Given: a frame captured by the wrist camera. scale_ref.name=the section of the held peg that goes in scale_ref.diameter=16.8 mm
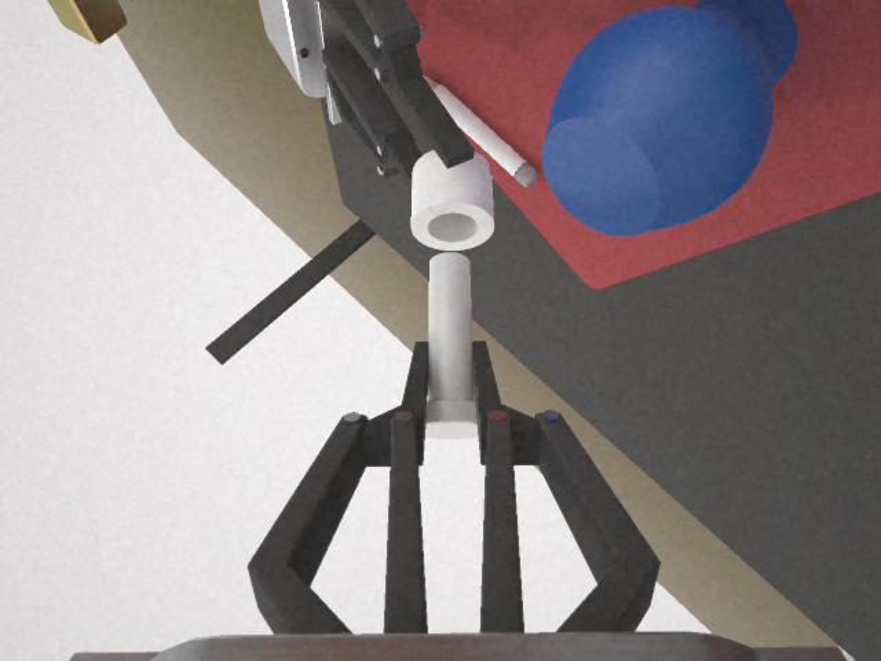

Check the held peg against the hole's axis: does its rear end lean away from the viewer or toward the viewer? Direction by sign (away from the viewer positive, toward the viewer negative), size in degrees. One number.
0
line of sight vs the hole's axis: 55 degrees
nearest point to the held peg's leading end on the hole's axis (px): (453, 257)
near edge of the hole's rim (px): (452, 213)

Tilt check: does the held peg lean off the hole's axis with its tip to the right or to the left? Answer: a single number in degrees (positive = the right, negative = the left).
0
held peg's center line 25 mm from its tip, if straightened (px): (450, 318)
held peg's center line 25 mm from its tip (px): (450, 318)

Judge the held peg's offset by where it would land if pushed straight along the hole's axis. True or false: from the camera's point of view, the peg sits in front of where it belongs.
False

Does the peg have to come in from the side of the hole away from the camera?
Yes
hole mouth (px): (452, 228)
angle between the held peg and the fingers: 40 degrees
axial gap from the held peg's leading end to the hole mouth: 14.0 mm

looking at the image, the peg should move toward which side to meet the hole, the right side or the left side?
the right side

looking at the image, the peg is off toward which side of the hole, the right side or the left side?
the left side
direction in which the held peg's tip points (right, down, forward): [-0.01, -0.91, 0.41]
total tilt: 0 degrees
